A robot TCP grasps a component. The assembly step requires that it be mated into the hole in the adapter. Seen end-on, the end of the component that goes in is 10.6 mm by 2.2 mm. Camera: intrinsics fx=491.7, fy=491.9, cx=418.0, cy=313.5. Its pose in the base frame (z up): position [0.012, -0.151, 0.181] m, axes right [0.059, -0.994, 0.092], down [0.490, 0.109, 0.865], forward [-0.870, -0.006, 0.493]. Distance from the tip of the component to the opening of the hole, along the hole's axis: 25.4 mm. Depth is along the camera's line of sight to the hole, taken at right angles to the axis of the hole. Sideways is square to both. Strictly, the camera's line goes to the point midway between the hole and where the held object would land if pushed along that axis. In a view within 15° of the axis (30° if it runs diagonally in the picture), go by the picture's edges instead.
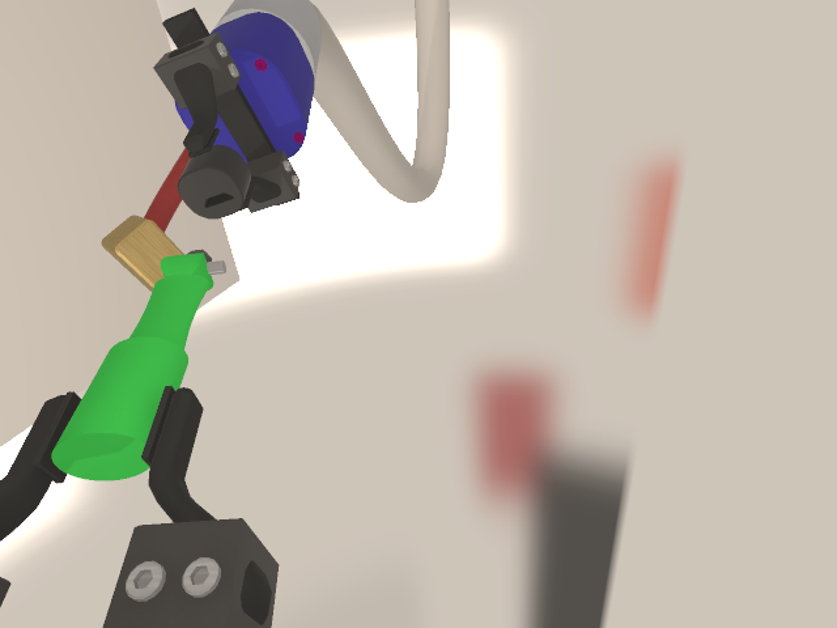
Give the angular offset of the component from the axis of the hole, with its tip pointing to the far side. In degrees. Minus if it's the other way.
9

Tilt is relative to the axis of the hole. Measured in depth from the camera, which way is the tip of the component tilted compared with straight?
Away from the camera

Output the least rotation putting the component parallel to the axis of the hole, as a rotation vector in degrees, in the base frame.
[-1, -8, 4]

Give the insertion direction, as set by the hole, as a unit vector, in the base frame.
[-0.96, 0.00, -0.27]

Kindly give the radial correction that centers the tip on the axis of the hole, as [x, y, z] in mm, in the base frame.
[1.0, -2.6, -3.5]

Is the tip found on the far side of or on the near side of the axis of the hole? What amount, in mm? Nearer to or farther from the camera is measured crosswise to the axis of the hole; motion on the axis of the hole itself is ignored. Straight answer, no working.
4 mm to the far side

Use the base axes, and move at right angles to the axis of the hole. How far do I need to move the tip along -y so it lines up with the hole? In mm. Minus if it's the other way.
3

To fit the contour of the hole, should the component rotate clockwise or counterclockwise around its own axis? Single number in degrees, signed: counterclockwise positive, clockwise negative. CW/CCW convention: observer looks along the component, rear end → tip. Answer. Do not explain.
16

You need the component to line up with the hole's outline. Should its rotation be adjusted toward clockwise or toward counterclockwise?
It should be adjusted toward counterclockwise.

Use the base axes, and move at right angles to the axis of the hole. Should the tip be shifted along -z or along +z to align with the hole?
-z

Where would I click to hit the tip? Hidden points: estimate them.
(197, 251)

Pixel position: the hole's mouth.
(217, 199)

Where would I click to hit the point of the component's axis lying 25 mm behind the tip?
(178, 293)

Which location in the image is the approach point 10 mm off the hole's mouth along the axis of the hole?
(211, 215)

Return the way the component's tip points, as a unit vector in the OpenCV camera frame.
[-0.14, -0.58, 0.80]

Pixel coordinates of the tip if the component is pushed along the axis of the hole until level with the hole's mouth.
(214, 209)

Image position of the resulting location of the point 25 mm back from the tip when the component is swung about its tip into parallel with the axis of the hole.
(177, 303)
